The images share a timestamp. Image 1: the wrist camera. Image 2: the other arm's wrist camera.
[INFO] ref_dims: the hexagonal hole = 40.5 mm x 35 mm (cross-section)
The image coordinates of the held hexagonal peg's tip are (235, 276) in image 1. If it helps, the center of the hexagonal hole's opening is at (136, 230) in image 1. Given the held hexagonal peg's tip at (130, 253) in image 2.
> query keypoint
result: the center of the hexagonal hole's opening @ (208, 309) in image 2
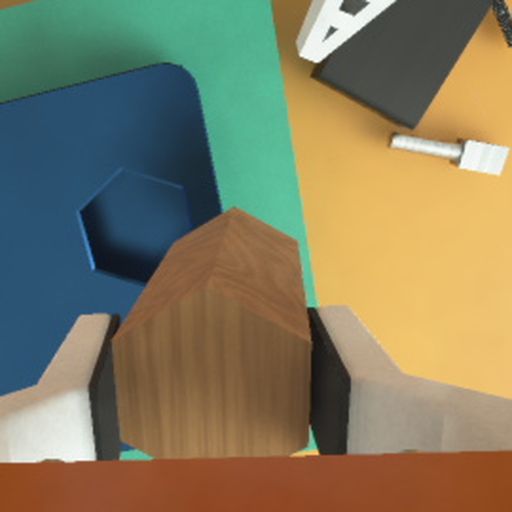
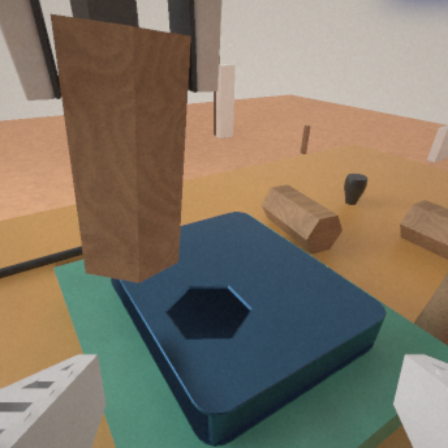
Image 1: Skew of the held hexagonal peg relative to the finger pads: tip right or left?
right

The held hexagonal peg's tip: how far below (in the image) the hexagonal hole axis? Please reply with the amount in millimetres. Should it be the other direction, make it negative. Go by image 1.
4.7

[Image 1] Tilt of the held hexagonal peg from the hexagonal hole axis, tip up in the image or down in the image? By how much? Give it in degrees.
down, 1°

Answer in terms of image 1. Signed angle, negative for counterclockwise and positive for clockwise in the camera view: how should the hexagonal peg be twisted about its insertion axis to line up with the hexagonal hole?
-10°

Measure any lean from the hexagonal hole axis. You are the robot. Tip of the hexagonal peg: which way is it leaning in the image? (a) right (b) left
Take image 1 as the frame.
a
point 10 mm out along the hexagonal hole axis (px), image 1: (134, 237)
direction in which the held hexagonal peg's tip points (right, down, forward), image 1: [0.15, -0.36, 0.92]
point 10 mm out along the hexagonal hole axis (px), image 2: (208, 294)
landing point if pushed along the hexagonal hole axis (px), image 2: (141, 318)
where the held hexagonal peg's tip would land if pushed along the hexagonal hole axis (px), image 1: (230, 244)
